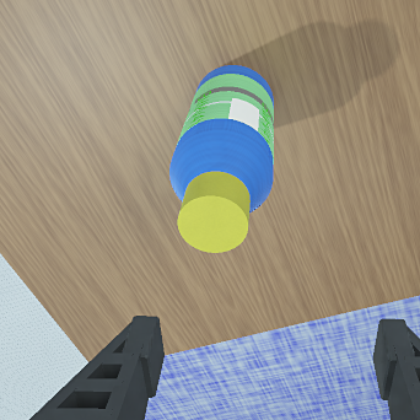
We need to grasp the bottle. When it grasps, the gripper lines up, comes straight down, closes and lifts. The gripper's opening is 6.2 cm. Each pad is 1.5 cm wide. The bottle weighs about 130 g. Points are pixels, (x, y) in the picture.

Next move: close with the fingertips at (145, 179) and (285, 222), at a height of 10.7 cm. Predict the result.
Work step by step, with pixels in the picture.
Way in: clear.
The fingers overlap it by 1.6 cm from their tips.
Width at the pads: 2.7 cm
Once gripped, the pads press on it head-on.
Weight: about 130 g
Center of mass: (227, 143), 0.0 cm horizontally from the middle of where it's gripped
The pads can hold that.
Answer: It's held firmly, and lifts cleanly.
